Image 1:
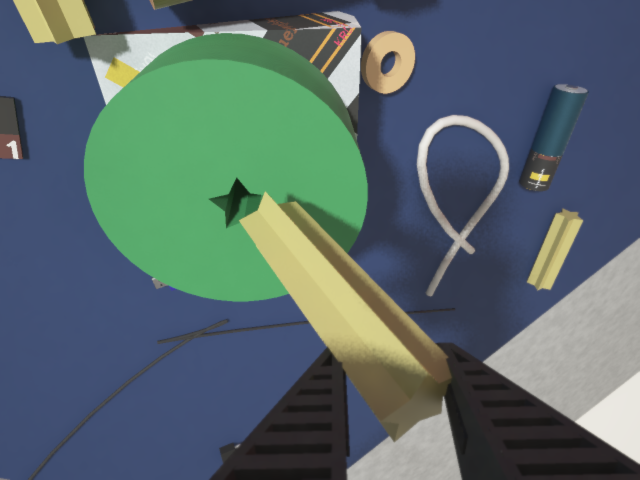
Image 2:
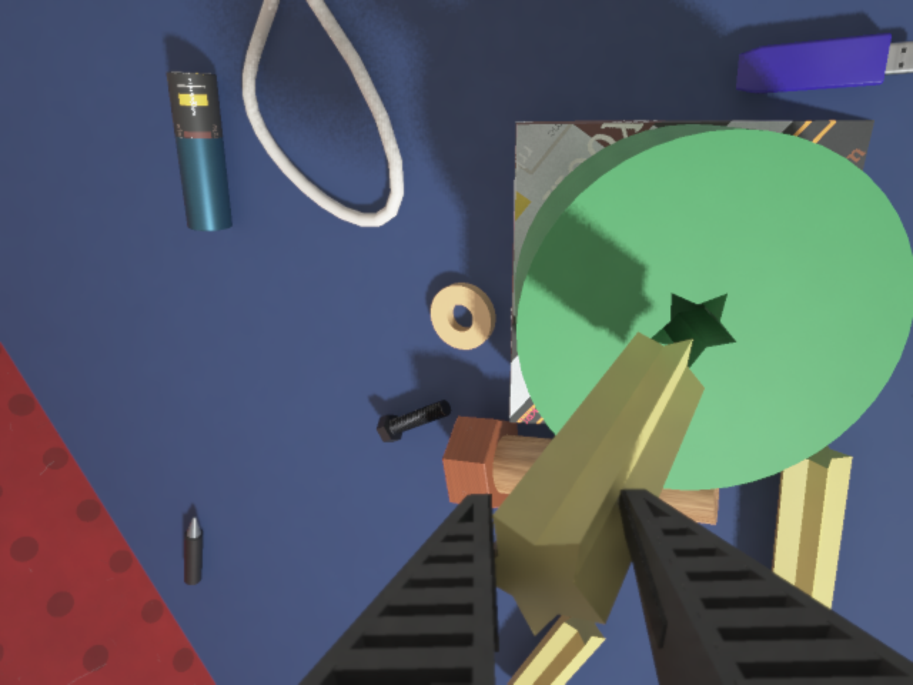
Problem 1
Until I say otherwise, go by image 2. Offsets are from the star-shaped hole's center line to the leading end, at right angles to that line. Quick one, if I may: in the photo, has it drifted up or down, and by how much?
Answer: Down, 4.8 mm
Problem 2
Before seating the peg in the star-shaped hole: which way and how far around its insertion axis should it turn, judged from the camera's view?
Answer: clockwise 2.1°
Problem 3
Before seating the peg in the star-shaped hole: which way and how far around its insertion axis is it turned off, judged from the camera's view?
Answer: counterclockwise 2.1°
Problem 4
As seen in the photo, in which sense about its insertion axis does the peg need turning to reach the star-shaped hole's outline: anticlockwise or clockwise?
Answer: clockwise
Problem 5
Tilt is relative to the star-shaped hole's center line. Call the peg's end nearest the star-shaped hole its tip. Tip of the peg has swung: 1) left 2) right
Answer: 2
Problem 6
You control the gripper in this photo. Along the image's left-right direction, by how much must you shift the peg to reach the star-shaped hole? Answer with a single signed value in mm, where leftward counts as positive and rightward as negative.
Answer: -11.8 mm
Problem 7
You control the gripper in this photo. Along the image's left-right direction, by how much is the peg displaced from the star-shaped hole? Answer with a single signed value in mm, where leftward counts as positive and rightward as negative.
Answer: +11.8 mm
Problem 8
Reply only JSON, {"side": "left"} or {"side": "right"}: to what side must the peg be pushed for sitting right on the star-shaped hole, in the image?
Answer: {"side": "right"}
